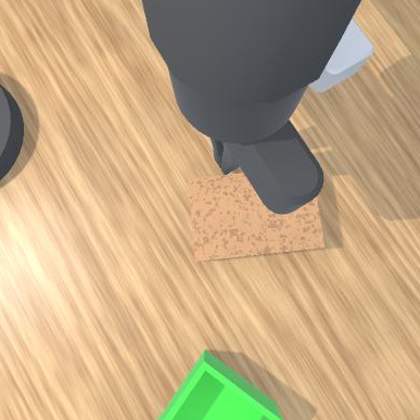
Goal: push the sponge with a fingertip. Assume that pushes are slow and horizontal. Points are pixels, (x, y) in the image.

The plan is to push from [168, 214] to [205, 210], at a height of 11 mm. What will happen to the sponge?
It slides along with almost no turn.
